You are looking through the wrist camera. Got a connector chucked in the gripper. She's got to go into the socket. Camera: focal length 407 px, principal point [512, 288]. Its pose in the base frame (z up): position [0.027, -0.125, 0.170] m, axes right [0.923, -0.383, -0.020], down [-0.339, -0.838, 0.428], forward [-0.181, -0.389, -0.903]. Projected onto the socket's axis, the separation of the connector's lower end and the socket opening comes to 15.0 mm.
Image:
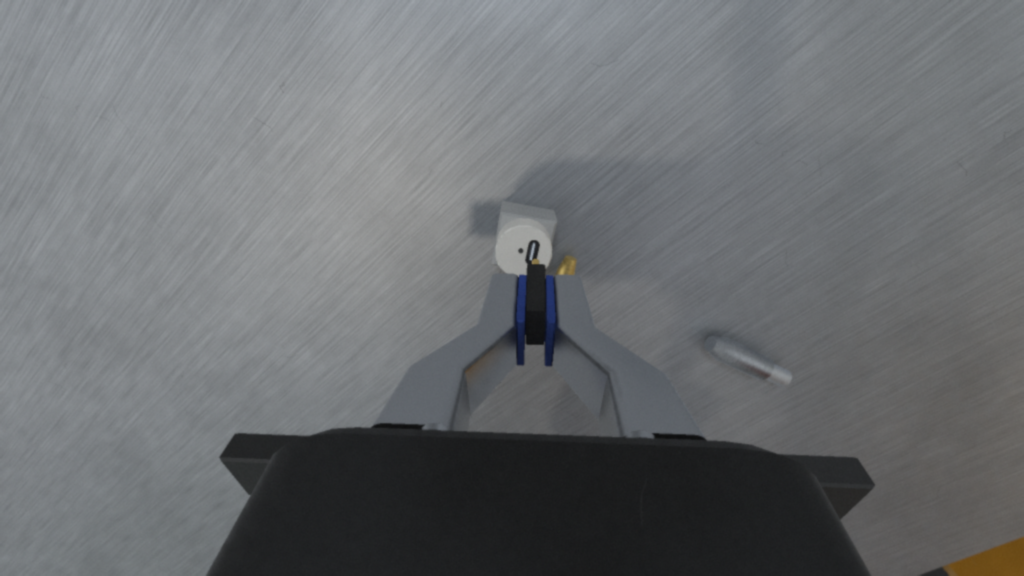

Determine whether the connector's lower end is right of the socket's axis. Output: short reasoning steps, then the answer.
Tip at [535, 268], socket at [532, 252]
Gap along the axis ≈ 15.0 mm
Pushed straight in, it lands at [534, 253]
Its miss has a component of 1.8 px right
Scale that way ≈ 2.73 px/mm
Offset = 1.8 / 2.73 = 0.7 mm
Final answer: yes

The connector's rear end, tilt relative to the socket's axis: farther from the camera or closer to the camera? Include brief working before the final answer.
Tip at [535, 268]
20 mm back along its center line: [535, 307]
If it were straight, that would be at [537, 295]
The difference has a component of 12.2 px farther from the camera
At about 3.04 px/mm, that's 12.2 / 3.04 = 4.0 mm
Its rear end leans asin(4.0 / 20) = 12° that way, so its tip points closer to the camera
Final answer: farther

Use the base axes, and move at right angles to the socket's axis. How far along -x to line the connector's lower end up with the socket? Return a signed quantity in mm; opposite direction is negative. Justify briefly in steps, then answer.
Move right ≈ -0.7 mm, along [0.96, -0.29, 0.00]
Move farther from the camera ≈ -0.2 mm, along [-0.29, -0.96, 0.00]
x: -0.7 × 0.96 + -0.2 × -0.29 = -0.6 mm
Final answer: 0.6

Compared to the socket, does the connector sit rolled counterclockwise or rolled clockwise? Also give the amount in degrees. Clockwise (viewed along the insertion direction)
counterclockwise, 10°

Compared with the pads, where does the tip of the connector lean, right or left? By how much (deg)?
0°

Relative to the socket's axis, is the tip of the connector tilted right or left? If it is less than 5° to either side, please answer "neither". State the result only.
neither

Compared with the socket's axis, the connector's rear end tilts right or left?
left

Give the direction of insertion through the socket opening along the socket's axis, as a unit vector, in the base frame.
[0.00, 0.00, -1.00]

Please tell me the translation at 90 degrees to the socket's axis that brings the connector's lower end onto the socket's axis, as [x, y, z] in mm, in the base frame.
[-0.6, 0.4, 0.0]

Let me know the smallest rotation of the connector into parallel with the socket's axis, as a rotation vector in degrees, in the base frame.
[-10, 6, 0]

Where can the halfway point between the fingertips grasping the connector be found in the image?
[535, 296]

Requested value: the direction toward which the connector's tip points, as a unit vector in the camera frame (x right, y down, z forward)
[0.05, -0.60, 0.80]

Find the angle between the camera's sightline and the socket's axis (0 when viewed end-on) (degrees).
20°
